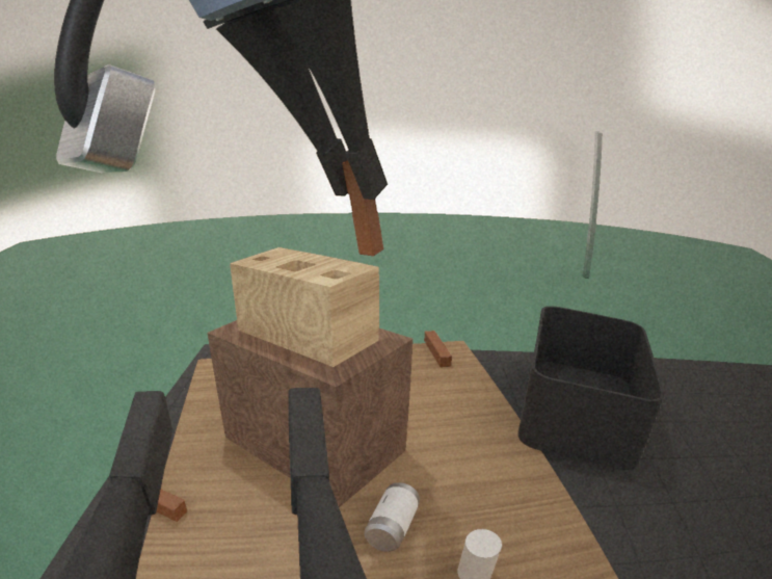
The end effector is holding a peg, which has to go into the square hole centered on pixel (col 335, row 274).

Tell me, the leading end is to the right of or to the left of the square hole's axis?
right
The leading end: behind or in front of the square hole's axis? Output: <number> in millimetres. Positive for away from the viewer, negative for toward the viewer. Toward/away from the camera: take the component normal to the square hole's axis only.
30.2
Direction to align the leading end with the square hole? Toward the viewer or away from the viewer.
toward
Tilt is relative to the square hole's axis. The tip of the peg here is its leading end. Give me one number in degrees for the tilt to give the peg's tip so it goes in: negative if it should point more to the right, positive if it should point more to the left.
+8°
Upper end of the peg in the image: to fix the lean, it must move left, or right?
right
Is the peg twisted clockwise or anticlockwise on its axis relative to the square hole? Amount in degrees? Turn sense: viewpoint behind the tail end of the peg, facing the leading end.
0°
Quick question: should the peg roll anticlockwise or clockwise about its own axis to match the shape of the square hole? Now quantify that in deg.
0°
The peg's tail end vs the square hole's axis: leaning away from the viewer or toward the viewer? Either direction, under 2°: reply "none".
toward
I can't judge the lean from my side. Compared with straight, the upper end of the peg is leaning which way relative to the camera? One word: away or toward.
toward
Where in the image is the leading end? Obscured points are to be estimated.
(371, 252)
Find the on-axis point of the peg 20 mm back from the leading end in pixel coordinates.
(366, 222)
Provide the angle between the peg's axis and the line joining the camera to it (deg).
69
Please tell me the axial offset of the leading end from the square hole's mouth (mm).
4.5
